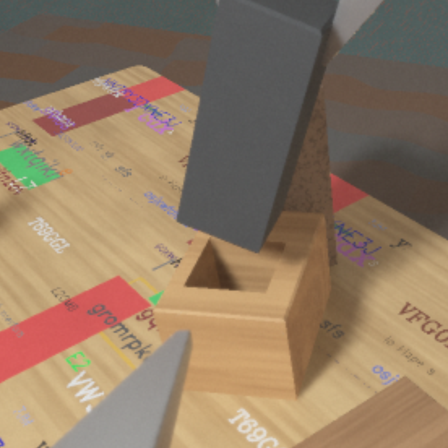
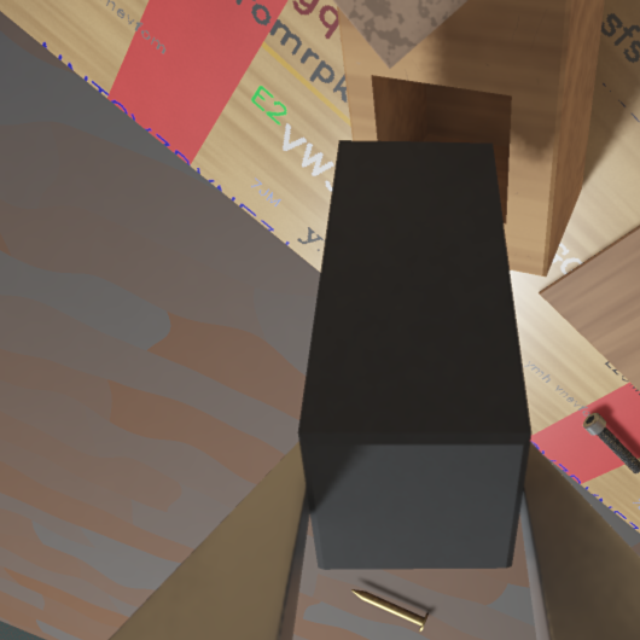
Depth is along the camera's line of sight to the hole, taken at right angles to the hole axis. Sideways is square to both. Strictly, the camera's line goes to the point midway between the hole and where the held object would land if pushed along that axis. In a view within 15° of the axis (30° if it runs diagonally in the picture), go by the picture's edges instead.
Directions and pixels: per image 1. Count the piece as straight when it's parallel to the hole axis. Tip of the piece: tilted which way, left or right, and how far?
20° to the left
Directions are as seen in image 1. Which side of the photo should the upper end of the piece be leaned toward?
The left.
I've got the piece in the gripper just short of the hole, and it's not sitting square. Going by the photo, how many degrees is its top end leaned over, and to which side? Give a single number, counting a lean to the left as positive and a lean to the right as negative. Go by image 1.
-20°
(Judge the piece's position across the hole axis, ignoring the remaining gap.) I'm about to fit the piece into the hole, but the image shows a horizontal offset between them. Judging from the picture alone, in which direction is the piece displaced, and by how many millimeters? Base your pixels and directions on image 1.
Right, 1.2 mm.
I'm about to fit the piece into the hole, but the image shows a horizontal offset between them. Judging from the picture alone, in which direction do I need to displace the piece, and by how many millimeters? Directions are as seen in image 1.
Left, 1.2 mm.
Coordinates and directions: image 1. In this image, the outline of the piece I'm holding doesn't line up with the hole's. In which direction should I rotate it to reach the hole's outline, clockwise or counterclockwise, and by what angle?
Counterclockwise, 2°.
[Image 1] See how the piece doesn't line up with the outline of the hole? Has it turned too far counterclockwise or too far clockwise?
clockwise
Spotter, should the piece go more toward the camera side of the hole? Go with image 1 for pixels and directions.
No
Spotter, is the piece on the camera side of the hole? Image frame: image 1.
Yes
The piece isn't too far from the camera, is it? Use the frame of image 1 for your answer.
No, it isn't.
